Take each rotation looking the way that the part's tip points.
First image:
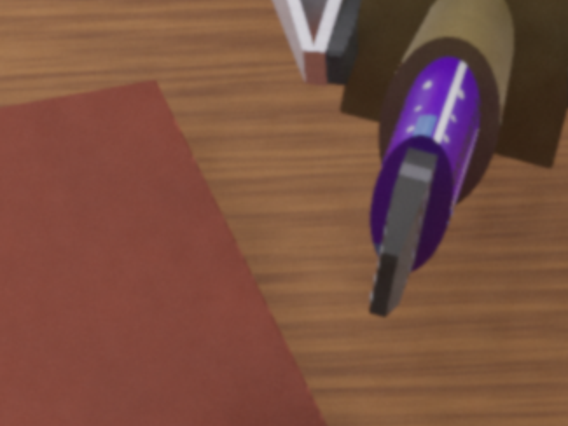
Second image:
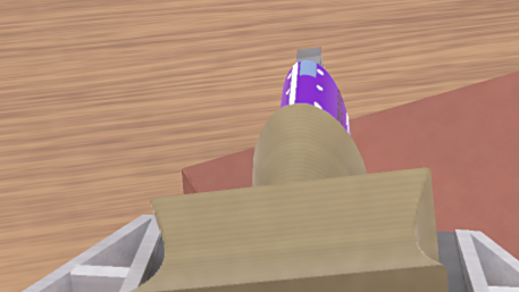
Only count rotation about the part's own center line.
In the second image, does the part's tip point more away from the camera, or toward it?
Away
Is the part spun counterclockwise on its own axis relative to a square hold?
Yes
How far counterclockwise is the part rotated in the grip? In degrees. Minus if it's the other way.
11
